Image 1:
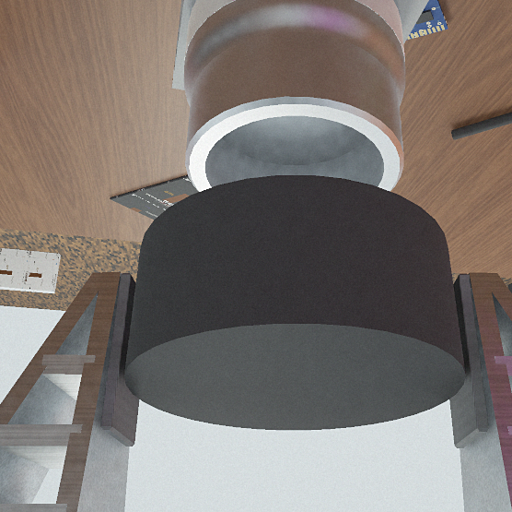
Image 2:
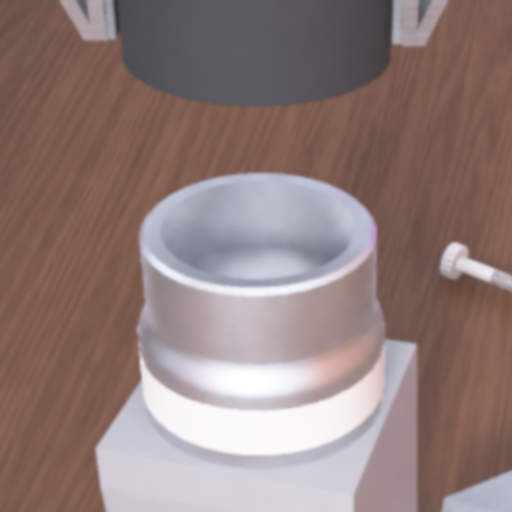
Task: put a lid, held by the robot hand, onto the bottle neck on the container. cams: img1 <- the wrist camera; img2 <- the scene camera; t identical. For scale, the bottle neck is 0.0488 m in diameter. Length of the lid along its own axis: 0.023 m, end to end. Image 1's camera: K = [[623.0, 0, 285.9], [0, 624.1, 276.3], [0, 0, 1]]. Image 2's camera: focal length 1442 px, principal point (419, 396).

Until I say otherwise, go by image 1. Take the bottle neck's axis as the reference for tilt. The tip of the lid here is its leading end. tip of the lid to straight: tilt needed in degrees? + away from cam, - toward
-3°

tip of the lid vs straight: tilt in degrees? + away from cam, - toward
+3°

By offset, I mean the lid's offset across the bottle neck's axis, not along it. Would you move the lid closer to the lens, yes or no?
No

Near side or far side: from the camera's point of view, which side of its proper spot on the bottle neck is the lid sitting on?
Near side
